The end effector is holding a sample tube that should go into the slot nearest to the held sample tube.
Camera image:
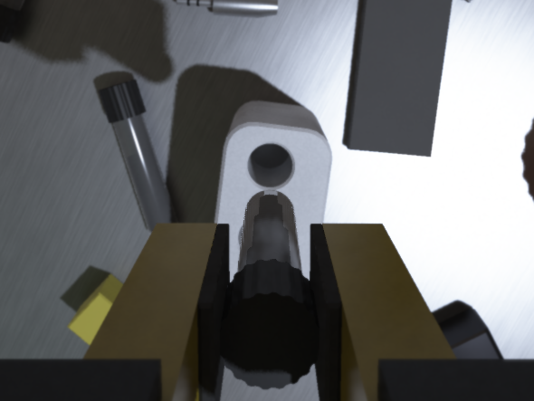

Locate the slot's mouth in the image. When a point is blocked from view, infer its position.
[270, 166]

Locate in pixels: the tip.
[269, 212]

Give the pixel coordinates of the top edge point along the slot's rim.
[270, 143]

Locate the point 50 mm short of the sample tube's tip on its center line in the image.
[269, 306]

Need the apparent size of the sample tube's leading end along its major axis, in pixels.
45 px

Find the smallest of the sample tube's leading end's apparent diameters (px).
43 px

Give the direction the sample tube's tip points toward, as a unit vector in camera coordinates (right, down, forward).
[0.00, -0.14, 0.99]

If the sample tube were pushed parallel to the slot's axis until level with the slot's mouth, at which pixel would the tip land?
[269, 167]

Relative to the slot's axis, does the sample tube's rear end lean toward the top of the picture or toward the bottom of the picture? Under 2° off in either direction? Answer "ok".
ok

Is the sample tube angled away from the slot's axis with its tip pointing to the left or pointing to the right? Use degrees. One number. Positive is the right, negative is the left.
0.0
